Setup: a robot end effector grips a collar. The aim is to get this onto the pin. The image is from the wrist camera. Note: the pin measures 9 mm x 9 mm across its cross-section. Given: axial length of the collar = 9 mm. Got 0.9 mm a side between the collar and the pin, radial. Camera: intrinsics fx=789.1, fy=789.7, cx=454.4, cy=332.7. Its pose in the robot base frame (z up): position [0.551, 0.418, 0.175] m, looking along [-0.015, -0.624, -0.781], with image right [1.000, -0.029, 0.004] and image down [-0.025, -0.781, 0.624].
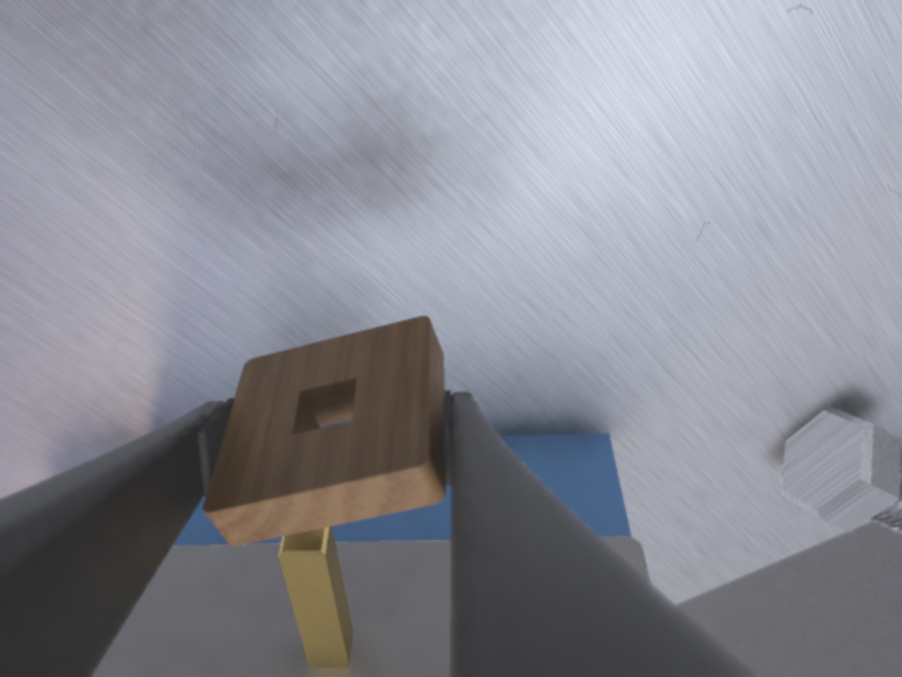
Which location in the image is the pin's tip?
[304, 534]

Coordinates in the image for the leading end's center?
[344, 441]

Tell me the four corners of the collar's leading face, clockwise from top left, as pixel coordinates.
[265, 393], [444, 349], [446, 503], [226, 549]

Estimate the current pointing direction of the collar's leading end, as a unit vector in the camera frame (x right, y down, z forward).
[0.28, 0.75, 0.60]

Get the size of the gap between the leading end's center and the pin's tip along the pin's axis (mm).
25.0 mm

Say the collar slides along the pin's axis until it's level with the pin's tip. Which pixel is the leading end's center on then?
[359, 528]

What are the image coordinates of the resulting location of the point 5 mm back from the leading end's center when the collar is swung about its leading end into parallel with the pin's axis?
[341, 421]

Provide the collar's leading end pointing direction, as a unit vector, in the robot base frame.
[0.26, -0.97, 0.00]

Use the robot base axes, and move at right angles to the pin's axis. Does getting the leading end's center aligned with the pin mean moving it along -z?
no

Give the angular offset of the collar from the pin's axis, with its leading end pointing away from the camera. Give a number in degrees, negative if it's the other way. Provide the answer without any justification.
-4

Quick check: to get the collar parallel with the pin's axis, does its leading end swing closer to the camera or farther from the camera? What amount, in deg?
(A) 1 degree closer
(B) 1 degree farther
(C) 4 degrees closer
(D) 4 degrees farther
D

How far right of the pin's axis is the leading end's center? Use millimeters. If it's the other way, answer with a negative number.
10.6

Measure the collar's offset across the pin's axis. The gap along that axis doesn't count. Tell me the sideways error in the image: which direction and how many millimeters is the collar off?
Right, 10.6 mm

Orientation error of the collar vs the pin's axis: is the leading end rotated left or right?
right

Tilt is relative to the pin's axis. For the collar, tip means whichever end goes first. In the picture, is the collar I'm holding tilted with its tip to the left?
No

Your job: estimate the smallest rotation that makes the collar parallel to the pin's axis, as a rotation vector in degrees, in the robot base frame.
[0, 0, -15]

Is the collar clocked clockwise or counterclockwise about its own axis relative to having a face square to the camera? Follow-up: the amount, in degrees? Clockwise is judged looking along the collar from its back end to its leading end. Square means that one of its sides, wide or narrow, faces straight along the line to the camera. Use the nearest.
clockwise, 25 degrees

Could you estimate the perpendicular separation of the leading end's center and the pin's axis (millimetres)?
10.8 mm
